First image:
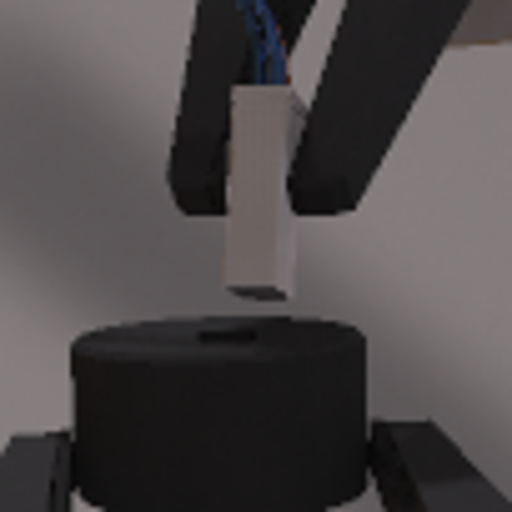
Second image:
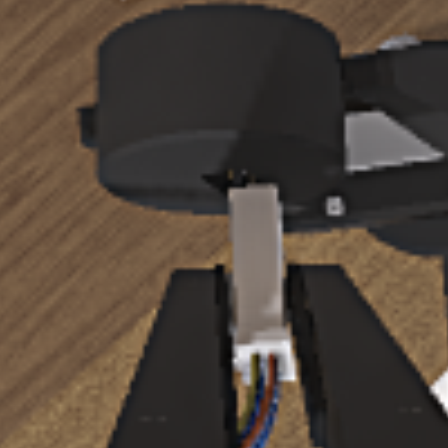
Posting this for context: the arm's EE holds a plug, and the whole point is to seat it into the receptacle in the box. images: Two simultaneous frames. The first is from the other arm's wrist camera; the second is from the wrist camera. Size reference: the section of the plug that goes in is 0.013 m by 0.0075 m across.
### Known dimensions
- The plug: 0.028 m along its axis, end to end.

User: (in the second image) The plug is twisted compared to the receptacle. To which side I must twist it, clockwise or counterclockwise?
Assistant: Counterclockwise
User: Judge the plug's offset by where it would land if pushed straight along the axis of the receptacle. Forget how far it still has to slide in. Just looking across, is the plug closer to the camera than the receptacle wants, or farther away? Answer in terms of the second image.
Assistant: closer
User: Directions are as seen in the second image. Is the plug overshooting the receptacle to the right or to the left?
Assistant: right
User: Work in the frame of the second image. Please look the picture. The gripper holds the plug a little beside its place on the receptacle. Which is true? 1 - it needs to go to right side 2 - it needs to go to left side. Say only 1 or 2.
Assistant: 2
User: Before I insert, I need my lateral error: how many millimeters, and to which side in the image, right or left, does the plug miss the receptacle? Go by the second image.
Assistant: 3.1 mm, right
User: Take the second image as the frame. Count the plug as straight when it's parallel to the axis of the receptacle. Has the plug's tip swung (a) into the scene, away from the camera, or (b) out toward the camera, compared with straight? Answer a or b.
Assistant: a
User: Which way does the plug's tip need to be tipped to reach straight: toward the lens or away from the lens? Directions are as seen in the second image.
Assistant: Toward the lens, by 14°.
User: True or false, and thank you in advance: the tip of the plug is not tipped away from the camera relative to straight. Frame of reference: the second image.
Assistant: False
